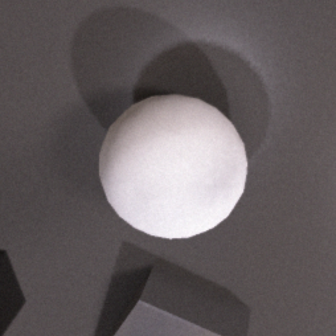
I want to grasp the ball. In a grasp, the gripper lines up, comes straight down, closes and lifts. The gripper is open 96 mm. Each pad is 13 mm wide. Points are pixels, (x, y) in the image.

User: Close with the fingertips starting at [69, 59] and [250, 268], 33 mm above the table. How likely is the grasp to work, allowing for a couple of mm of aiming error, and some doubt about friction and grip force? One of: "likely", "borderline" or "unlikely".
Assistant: borderline
